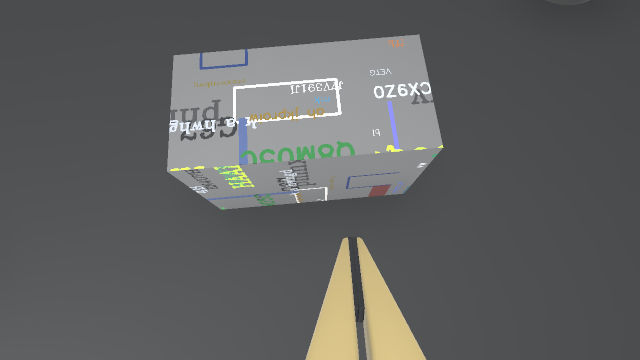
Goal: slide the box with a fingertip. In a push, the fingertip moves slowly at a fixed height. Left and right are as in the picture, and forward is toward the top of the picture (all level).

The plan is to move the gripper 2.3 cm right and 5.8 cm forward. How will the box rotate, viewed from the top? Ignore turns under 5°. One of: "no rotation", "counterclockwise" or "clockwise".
counterclockwise

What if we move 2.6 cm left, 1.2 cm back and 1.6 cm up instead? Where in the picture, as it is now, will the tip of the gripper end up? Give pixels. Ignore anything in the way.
(280, 272)

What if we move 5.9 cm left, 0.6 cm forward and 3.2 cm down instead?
(228, 239)

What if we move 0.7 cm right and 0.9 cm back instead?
(369, 267)

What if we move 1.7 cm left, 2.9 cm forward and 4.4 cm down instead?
(313, 200)

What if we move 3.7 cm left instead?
(258, 243)

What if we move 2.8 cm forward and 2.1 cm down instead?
(347, 190)

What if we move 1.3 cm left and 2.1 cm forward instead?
(318, 193)
